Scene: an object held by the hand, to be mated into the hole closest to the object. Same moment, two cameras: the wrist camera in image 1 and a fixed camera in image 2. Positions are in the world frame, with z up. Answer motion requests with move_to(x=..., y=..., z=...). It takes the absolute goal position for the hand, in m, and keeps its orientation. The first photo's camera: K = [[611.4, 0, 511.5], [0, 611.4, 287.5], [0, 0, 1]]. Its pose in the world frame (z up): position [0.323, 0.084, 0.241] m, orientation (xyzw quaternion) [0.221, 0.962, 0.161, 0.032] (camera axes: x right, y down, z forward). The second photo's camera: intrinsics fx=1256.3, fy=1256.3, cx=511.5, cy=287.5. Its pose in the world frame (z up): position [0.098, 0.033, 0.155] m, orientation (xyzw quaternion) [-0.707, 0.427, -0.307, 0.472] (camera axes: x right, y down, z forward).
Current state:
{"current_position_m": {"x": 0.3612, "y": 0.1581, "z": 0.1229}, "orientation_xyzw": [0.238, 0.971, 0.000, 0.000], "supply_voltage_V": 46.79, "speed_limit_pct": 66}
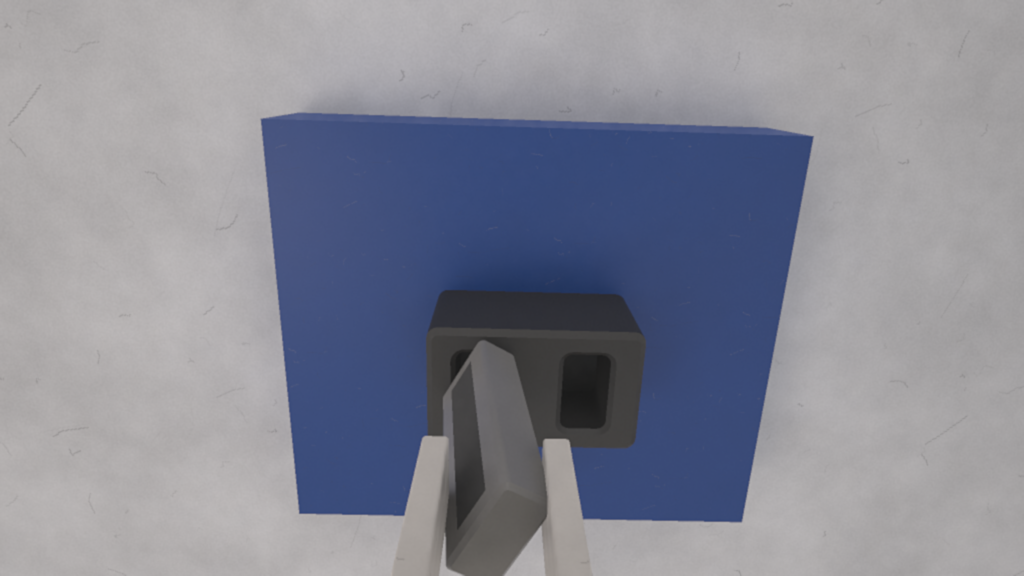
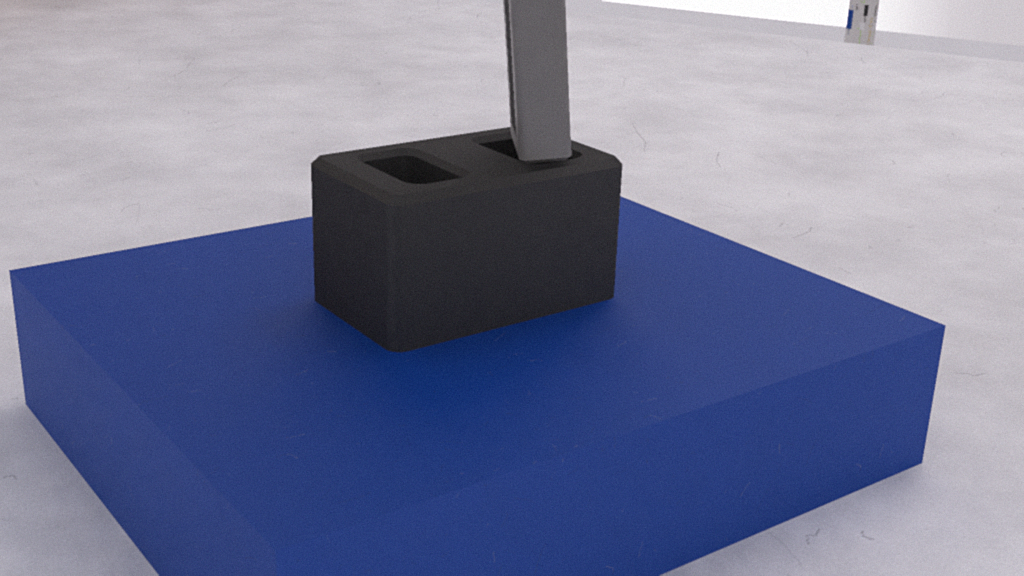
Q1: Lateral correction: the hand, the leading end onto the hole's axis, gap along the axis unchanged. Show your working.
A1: Now at {"x": 0.3612, "y": 0.1581, "z": 0.1229}
Move by {"x": 0.0024, "y": 0.0051, "z": 0.0000}
x: 0.3612 + 0.0024 = 0.3636
y: 0.1581 + 0.0051 = 0.1632
z: 0.1229 + 0.0000 = 0.1229
Answer: move_to(x=0.3636, y=0.1632, z=0.1229)
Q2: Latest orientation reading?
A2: [0.238, 0.971, 0.000, 0.000]
